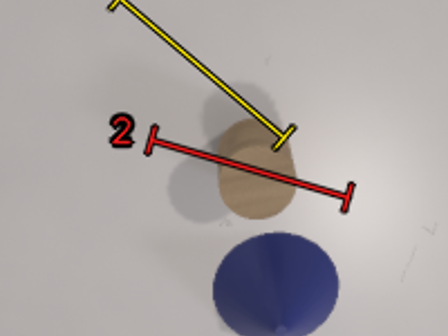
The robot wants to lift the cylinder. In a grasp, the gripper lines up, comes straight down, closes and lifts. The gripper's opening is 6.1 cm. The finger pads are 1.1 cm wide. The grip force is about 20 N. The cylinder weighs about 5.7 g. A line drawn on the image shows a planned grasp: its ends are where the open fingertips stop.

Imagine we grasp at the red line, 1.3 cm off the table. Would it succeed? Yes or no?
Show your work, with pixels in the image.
Open fingertips: [151, 140] and [347, 197]
Way in: clear.
The fingers overlap it by 1.1 cm from their tips.
Width at the pads: 2.1 cm
Once gripped, the pads press on it head-on.
Weight: about 5.7 g
Center of mass: [255, 168], 0.0 cm horizontally from the middle of where it's gripped
The pads can hold that.
Answer: Yes
